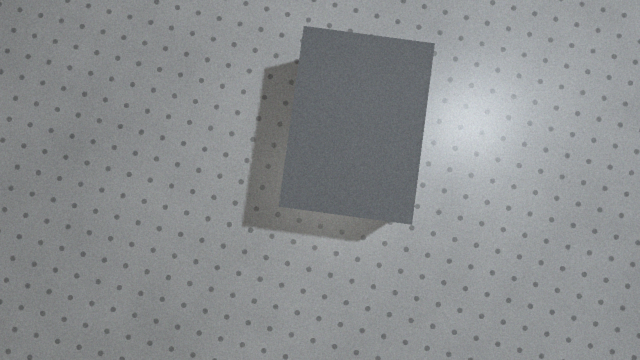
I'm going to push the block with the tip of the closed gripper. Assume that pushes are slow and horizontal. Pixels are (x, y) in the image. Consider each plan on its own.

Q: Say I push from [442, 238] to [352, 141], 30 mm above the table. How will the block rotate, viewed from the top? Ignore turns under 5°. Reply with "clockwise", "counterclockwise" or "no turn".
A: clockwise

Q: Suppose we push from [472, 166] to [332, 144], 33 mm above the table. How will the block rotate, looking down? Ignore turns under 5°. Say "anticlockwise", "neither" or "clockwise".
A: clockwise

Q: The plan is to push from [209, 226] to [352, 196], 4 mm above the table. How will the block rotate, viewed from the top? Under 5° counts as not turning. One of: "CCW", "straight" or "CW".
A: CCW
